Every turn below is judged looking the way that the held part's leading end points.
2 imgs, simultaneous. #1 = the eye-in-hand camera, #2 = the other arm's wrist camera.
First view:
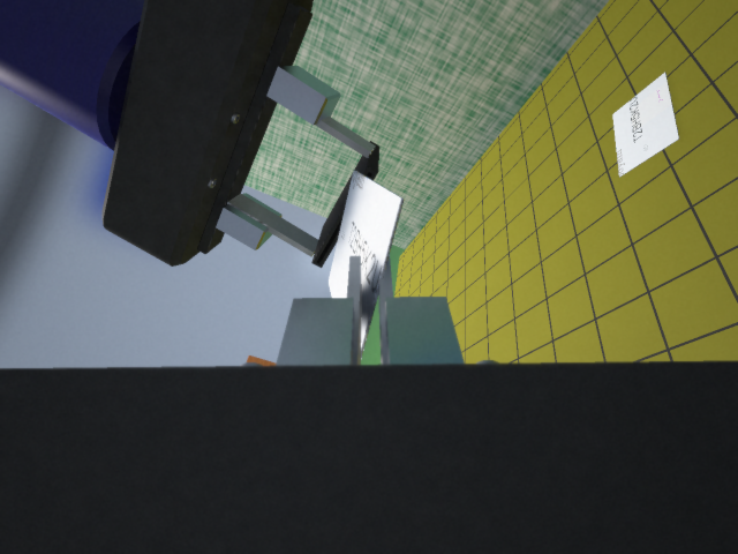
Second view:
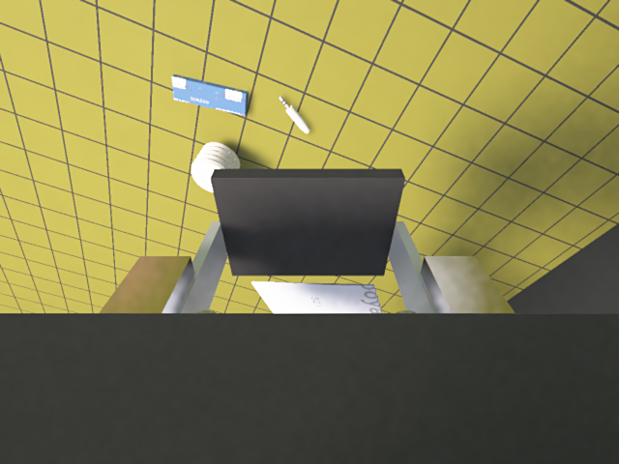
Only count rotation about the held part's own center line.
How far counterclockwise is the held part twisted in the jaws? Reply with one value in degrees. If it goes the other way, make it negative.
-15
